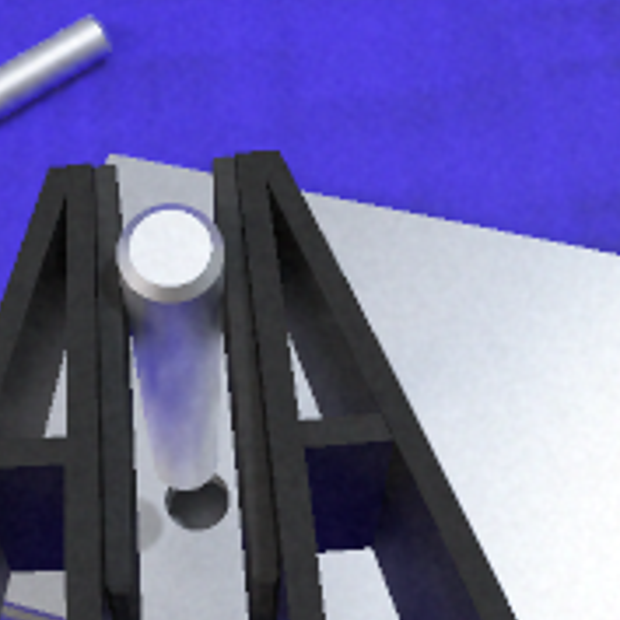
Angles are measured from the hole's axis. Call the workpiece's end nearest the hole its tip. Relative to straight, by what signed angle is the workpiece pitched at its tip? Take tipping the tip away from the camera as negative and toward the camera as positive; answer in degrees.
-6°
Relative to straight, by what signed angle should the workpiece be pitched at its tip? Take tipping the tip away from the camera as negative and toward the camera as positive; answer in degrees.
+6°
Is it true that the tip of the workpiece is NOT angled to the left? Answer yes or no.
no
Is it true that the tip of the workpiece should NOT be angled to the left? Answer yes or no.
yes
